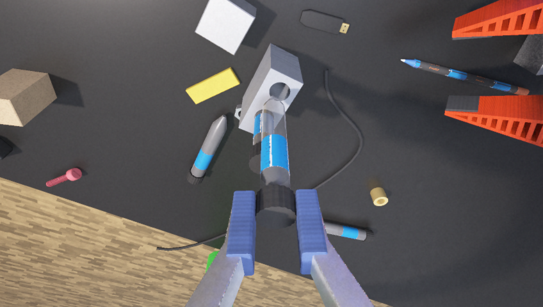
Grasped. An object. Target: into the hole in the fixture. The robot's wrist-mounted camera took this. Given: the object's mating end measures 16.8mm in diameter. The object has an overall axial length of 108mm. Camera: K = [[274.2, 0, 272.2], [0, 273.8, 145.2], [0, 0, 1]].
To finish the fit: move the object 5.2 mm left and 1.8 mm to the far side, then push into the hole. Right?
Not yet. That move goes the wrong way. Tilt the object's tail end 4 degrees to the near side, pivoting on its leading end. Move the object 5.2 mm right and 1.8 mm to the far side. Then slide it straight in.
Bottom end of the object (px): [273, 97]
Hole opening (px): [279, 91]
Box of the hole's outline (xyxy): [269, 82, 290, 101]
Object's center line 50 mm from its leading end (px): [274, 140]
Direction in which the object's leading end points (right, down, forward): [-0.01, -0.69, 0.73]
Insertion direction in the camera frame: [-0.01, -0.64, 0.77]
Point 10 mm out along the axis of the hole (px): [280, 98]
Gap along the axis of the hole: 11.9 mm
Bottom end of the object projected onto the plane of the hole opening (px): [273, 90]
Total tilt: 4 degrees
